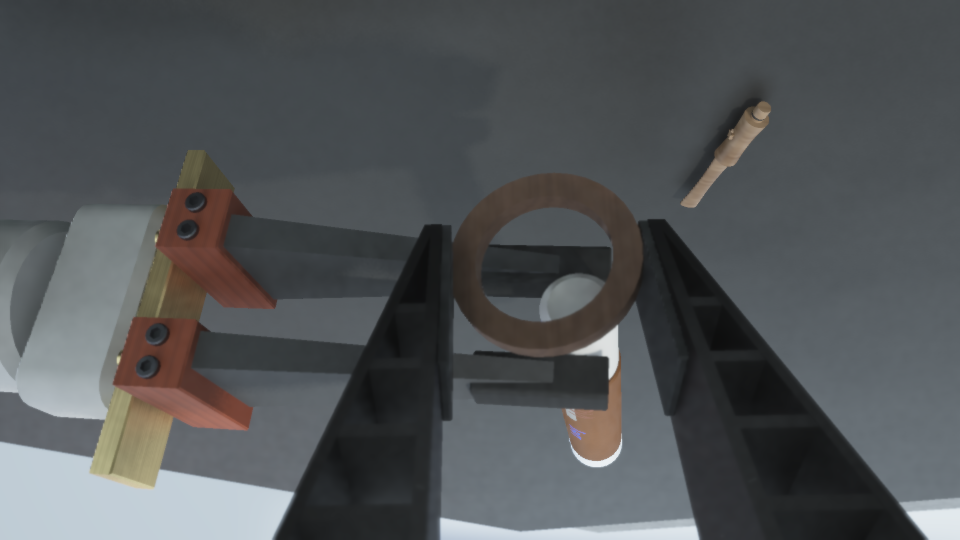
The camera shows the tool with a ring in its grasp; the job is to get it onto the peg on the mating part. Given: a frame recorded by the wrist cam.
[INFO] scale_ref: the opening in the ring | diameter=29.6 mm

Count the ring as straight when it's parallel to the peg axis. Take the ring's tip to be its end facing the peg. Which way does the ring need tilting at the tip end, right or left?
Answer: Left
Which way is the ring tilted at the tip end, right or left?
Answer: Right
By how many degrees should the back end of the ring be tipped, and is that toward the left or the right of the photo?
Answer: 5°, toward the right.
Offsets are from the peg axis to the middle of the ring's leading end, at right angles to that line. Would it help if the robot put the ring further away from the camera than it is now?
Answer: No
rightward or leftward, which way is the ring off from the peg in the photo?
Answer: leftward
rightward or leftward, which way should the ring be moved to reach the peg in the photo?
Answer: rightward
